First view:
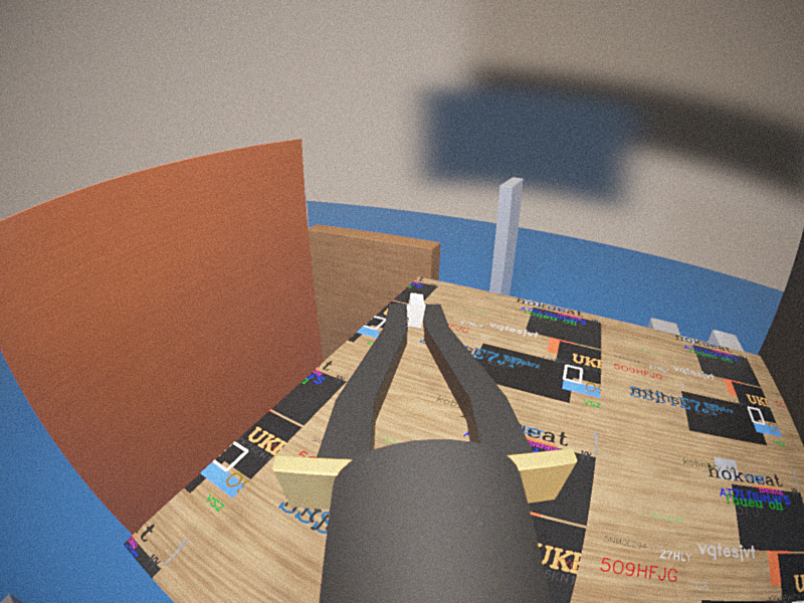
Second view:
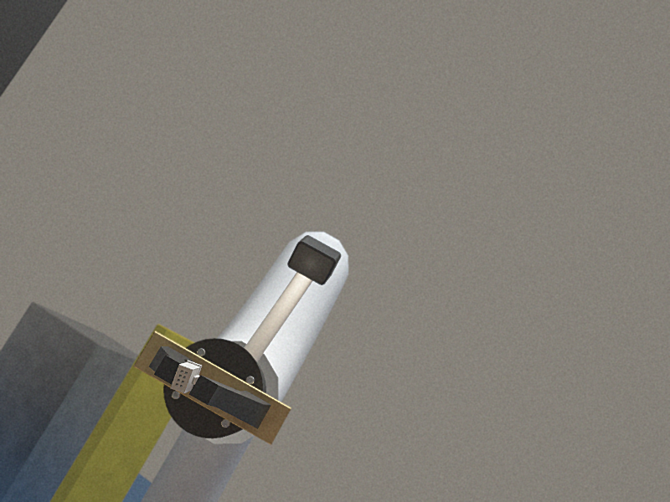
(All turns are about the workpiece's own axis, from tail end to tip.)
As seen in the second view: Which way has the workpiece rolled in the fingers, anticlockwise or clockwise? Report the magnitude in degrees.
anticlockwise, 9°
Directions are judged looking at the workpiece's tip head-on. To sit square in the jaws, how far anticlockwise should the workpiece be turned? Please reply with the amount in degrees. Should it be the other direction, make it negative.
-9
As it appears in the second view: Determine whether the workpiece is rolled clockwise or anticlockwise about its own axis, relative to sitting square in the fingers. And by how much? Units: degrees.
anticlockwise, 9°
